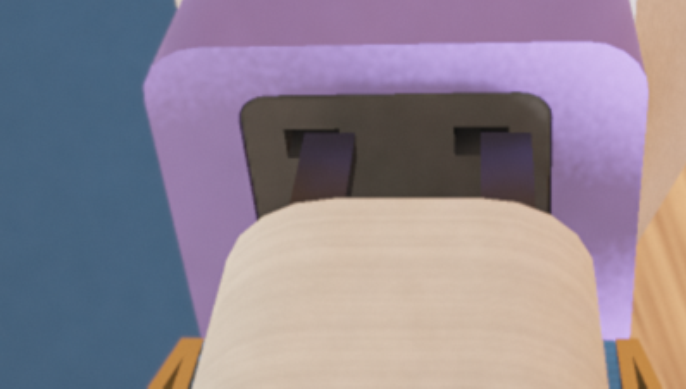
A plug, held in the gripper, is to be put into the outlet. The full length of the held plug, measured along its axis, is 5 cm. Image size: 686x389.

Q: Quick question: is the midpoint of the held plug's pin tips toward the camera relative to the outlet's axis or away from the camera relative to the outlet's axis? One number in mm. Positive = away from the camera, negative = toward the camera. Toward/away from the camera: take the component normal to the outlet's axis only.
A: -3.1

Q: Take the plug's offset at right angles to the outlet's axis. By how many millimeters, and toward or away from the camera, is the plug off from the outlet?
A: 3.1 mm toward the camera.

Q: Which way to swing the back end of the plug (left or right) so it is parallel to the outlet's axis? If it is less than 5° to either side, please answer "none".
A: none

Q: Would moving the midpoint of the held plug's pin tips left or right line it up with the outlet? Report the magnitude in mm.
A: 2.6 mm left
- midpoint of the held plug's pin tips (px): [421, 197]
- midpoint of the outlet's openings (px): [401, 196]
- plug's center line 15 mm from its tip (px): [415, 286]
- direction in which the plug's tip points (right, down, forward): [0.00, -0.53, 0.85]
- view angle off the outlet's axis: 44°
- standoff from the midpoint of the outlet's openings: 3.1 mm
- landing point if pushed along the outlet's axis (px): [422, 181]
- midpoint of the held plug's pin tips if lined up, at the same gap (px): [400, 212]
